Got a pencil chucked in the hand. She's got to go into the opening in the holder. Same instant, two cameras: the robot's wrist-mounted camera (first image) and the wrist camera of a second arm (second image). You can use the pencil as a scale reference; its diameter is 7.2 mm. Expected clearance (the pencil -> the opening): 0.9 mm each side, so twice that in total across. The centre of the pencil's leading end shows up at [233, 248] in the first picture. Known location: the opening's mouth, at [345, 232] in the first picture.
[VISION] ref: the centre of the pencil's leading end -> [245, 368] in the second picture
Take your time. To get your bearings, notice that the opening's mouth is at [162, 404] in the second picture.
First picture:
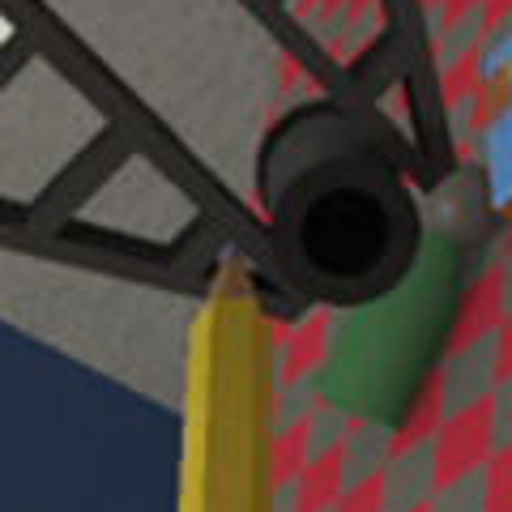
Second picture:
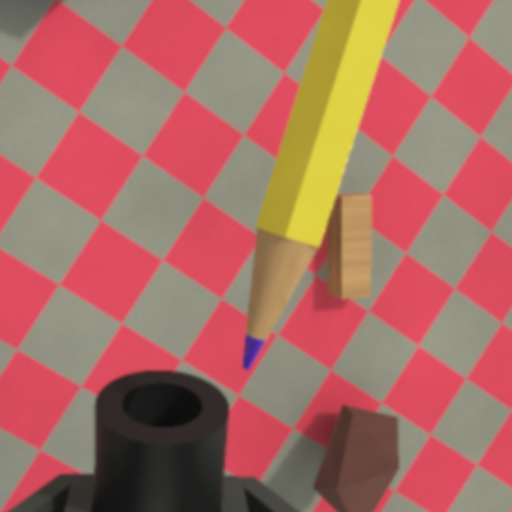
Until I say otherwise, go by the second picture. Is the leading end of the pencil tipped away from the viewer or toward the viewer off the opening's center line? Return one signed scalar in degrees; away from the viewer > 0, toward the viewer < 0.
-16
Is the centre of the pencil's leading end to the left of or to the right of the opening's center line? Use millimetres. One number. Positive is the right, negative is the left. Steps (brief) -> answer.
Leading end at [245, 368], opening at [162, 404]
Gap along the axis ≈ 9.4 mm
Pushed straight in, it lands at [238, 448]
Its miss has a component of 78.8 px to the right
Scale that way ≈ 9.31 px/mm
Offset = 78.8 / 9.31 = 8.5 mm
Final answer: +8.5
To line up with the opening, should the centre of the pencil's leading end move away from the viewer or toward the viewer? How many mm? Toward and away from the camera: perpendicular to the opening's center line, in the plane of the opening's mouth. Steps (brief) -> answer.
Leading end at [245, 368], opening at [162, 404]
Gap along the axis ≈ 9.4 mm
Pushed straight in, it lands at [238, 448]
Its miss has a component of 38.1 px toward the viewer
Scale that way ≈ 5.33 px/mm
Offset = 38.1 / 5.33 = 7.1 mm
Final answer: 7.1 mm away
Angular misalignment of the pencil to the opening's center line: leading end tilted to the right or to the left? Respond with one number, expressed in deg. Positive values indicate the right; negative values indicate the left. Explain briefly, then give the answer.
Leading end at [245, 368]
30 mm back along its center line: [340, 72]
If it were straight, that would be at [272, 59]
The difference has a component of 77.9 px to the right
At about 11.17 px/mm, that's 77.9 / 11.17 = 7.0 mm
Its rear end leans asin(7.0 / 30) = 13° that way, so its leading end points to the left
Final answer: -13
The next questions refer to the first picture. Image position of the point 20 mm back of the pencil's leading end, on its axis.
[230, 369]
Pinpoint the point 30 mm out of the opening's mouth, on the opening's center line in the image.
[363, 292]
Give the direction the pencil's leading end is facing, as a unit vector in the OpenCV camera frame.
[0.04, -0.60, 0.80]
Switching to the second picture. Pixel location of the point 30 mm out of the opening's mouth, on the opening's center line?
[174, 141]
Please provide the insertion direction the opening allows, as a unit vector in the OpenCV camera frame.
[-0.04, 0.93, 0.36]
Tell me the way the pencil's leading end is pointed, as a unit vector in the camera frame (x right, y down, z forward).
[-0.29, 0.95, 0.10]
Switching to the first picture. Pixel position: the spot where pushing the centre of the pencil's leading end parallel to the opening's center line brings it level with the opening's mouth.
[234, 232]
